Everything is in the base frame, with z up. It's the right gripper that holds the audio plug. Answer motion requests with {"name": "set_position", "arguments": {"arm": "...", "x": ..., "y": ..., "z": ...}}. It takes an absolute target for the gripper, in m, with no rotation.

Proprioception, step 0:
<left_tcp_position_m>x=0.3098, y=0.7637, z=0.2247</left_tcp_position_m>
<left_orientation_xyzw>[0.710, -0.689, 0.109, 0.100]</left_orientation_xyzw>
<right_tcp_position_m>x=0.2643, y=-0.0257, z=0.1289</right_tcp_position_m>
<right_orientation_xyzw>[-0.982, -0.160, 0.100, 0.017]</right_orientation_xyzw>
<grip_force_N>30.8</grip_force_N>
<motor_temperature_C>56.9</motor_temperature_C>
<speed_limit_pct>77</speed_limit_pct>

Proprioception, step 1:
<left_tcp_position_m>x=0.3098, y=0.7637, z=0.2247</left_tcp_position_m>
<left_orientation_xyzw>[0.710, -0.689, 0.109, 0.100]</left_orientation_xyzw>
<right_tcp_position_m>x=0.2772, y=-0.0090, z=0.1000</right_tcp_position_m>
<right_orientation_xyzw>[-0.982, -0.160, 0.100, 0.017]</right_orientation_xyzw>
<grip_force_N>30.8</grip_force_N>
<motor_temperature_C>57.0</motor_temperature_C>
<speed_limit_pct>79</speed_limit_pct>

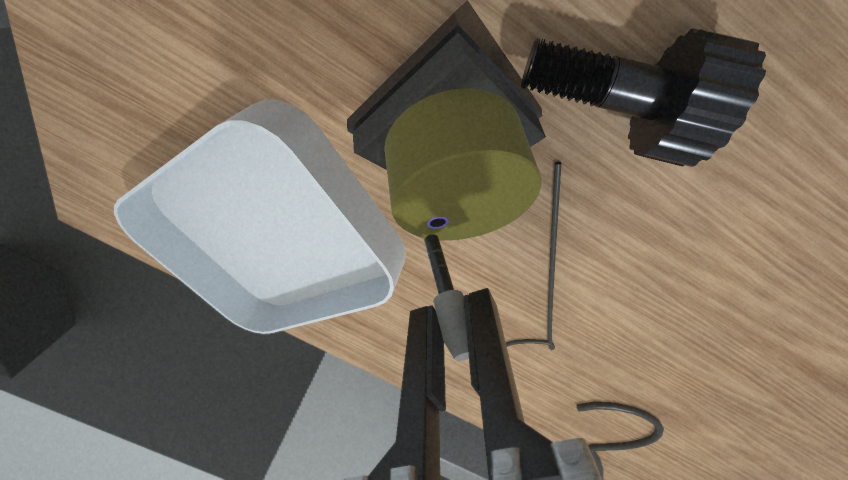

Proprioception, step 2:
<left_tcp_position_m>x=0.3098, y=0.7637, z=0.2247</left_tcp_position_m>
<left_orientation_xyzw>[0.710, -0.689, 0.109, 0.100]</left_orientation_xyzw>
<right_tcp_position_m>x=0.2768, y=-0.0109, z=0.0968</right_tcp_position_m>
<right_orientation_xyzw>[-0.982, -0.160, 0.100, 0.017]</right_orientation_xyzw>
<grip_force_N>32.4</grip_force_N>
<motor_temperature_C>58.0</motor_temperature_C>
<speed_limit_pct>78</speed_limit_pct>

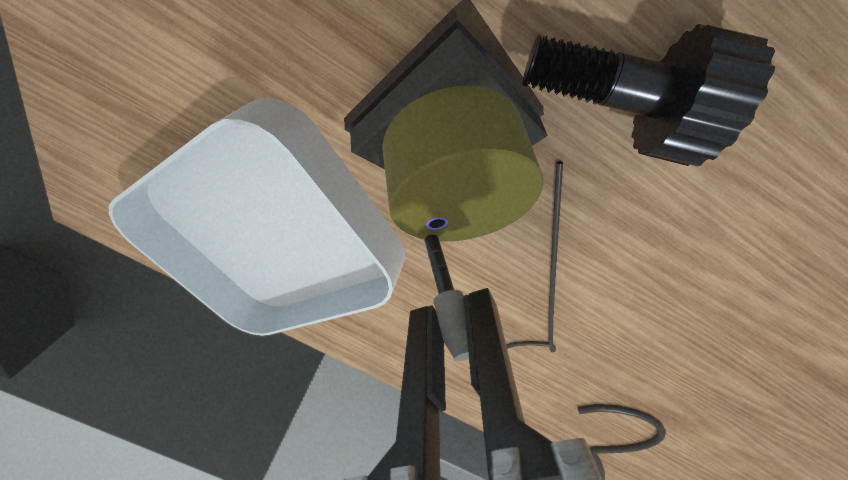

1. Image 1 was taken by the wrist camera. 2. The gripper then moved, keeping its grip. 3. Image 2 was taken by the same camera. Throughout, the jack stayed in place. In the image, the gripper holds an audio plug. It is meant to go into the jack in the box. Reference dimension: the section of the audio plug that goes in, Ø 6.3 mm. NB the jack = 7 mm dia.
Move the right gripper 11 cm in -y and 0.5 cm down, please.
{"name": "set_position", "arguments": {"arm": "right", "x": 0.2768, "y": -0.1209, "z": 0.0918}}
